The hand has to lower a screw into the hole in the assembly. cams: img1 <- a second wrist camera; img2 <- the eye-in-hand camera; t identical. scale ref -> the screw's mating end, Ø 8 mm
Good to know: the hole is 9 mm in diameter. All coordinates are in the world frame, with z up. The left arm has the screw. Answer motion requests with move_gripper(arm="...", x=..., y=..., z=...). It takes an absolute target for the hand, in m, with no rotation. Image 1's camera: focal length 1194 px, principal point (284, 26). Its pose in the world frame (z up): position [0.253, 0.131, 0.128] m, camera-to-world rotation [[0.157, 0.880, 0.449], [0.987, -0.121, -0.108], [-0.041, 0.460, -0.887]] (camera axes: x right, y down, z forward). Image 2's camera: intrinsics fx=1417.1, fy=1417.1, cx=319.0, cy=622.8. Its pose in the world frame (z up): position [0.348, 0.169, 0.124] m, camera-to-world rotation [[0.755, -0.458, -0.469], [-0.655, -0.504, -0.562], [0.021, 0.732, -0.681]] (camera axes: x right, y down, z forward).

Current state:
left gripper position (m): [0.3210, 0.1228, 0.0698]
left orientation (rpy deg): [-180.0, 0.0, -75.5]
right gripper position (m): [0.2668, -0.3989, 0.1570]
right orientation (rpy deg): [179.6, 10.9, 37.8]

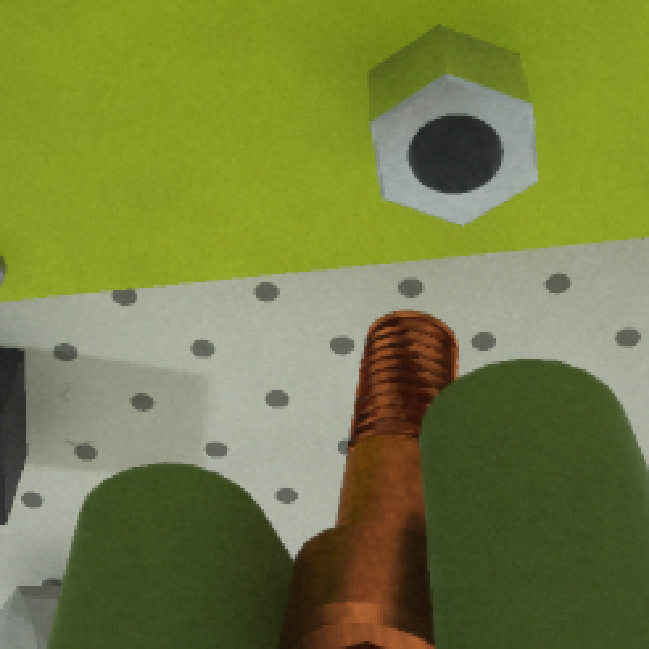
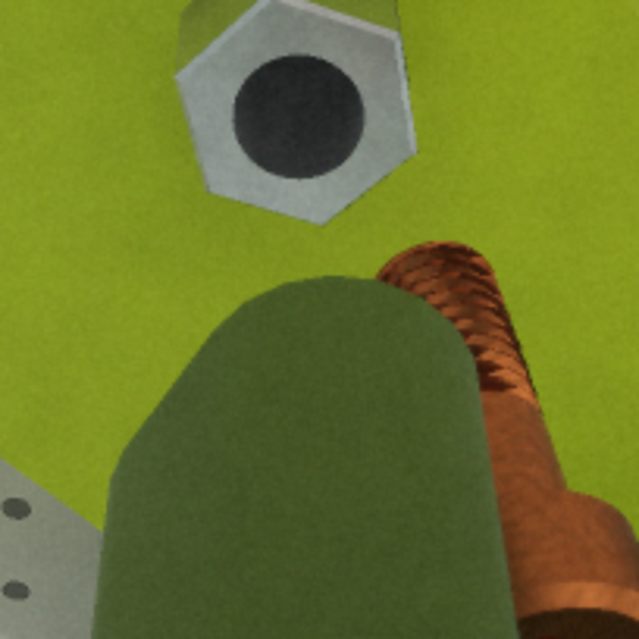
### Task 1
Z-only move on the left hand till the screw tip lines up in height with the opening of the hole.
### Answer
move_gripper(arm="left", x=0.3210, y=0.1228, z=0.0505)
